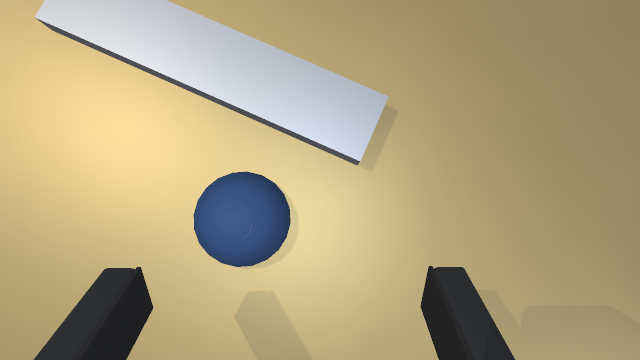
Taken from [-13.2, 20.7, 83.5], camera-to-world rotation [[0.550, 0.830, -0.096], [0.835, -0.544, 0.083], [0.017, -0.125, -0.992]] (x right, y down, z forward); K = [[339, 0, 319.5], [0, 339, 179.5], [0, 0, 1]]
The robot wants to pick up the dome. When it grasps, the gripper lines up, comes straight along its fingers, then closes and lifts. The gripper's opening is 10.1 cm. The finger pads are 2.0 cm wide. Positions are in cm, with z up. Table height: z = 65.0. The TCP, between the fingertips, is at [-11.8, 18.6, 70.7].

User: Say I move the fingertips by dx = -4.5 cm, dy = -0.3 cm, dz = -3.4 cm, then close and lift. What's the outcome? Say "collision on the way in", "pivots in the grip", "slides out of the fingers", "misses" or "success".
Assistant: slides out of the fingers

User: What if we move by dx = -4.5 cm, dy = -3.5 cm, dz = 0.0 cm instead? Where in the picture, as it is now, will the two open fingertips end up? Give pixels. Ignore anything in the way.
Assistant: [1, 237] and [277, 236]
